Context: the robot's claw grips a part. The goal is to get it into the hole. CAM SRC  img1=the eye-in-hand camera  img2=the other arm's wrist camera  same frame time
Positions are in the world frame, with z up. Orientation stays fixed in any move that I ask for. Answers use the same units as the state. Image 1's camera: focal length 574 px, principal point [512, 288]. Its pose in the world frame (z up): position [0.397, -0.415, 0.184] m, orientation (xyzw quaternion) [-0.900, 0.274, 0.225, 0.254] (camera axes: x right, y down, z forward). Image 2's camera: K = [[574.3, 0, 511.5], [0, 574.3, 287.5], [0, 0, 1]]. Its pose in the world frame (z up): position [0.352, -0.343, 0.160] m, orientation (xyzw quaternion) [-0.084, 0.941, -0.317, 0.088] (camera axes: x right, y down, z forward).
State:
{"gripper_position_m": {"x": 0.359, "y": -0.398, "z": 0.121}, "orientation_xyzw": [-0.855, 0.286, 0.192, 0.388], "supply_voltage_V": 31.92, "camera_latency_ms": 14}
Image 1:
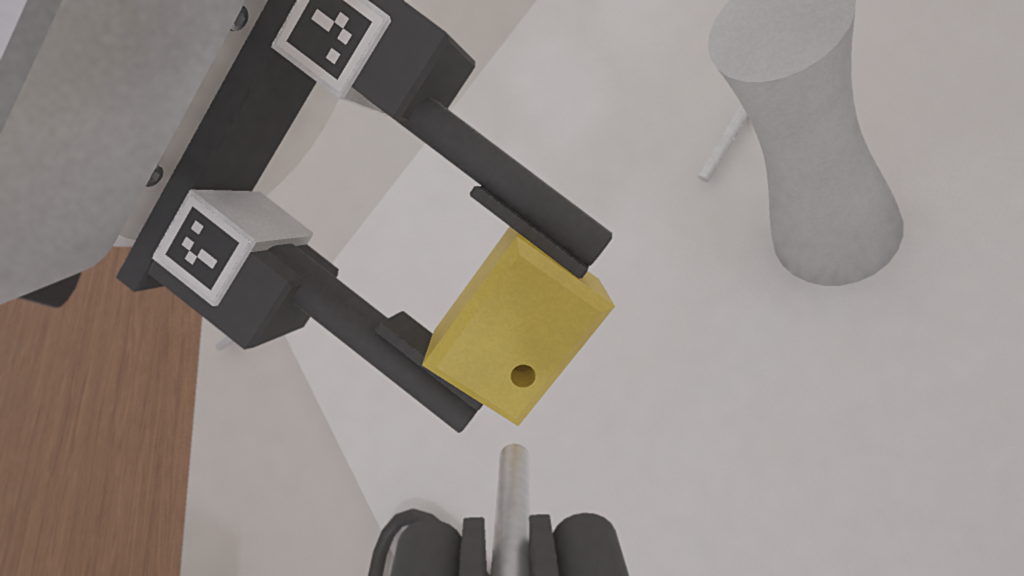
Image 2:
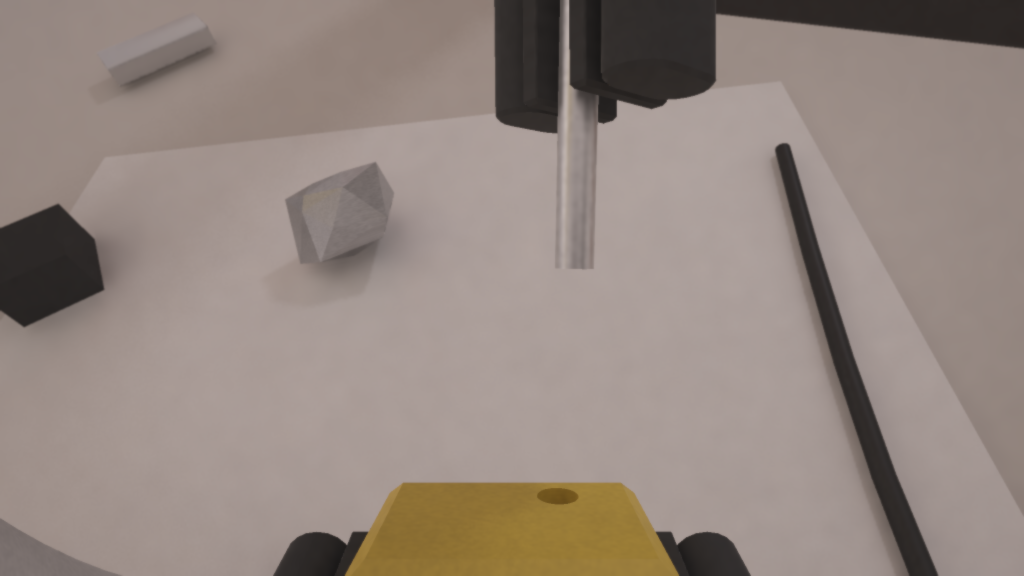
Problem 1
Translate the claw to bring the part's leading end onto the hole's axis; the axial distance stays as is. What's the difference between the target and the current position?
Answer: {"x": 0.002, "y": 0.000, "z": -0.001}
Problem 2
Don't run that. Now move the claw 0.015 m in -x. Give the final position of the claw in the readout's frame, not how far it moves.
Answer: {"x": 0.344, "y": -0.398, "z": 0.121}
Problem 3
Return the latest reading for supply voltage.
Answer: 31.92 V
